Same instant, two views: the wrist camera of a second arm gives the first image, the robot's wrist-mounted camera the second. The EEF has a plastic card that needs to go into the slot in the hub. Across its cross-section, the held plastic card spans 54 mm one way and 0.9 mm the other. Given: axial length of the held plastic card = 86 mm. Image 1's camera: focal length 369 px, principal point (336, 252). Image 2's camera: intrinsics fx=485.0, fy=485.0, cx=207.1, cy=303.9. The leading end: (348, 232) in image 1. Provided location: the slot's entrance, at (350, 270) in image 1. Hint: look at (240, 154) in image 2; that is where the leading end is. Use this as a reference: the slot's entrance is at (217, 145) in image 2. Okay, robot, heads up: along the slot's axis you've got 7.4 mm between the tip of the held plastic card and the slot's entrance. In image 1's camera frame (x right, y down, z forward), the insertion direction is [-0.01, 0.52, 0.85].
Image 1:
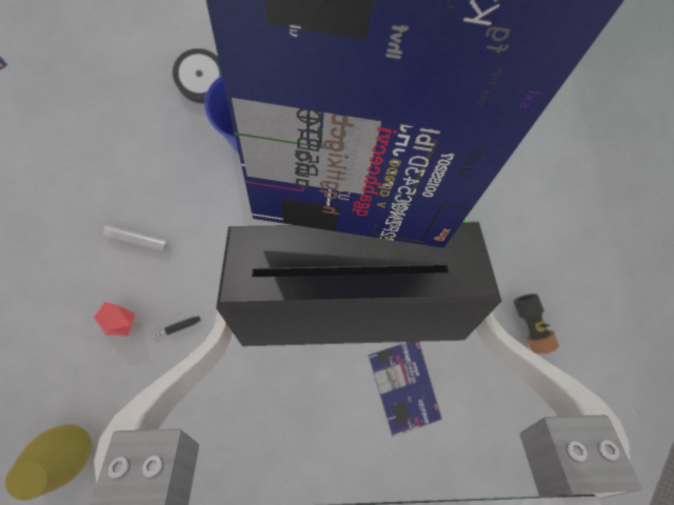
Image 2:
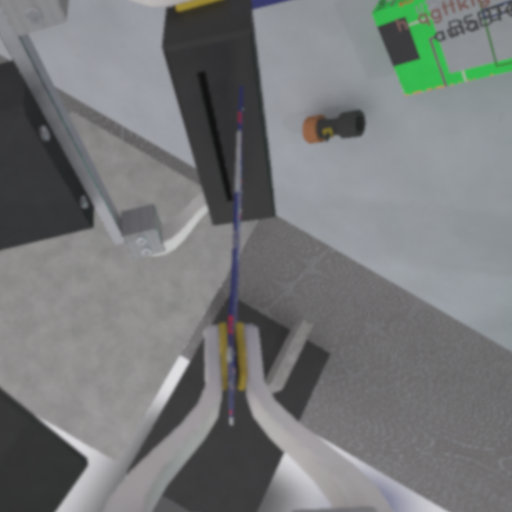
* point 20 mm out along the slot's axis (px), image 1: (354, 230)
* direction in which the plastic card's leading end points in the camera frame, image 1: [-0.09, 0.46, 0.88]
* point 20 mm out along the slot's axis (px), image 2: (217, 184)
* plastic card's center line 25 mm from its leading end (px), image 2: (238, 211)
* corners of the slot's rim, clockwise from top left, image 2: (197, 73), (205, 71), (233, 201), (227, 202)
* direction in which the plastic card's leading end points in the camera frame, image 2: [0.06, -0.87, 0.48]
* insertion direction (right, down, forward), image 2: [0.01, -0.83, 0.56]
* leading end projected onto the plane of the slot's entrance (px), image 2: (240, 140)
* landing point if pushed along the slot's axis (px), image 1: (347, 246)
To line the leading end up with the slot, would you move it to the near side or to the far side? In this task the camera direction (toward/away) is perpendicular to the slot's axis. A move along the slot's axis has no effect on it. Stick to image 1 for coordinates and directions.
near side
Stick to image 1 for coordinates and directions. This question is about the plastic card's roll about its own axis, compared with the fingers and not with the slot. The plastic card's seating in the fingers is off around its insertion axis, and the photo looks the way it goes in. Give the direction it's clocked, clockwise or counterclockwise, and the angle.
counterclockwise, 3°
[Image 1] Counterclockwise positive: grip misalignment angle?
+3°
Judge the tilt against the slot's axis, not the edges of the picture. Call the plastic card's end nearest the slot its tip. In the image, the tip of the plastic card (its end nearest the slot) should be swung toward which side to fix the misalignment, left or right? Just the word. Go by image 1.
right
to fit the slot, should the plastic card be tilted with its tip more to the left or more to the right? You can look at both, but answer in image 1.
right
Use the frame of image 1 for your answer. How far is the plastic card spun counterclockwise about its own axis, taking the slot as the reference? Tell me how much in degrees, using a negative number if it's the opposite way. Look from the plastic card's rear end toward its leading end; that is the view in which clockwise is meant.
-9
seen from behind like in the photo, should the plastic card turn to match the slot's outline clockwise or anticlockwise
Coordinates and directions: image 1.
anticlockwise
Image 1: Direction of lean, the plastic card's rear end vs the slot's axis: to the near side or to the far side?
near side
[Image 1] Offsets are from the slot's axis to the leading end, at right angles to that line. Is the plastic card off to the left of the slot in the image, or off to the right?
It's off to the left.
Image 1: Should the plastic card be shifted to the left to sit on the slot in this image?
No
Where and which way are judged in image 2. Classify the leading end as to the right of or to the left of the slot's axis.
right
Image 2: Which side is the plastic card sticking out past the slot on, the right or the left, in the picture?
right
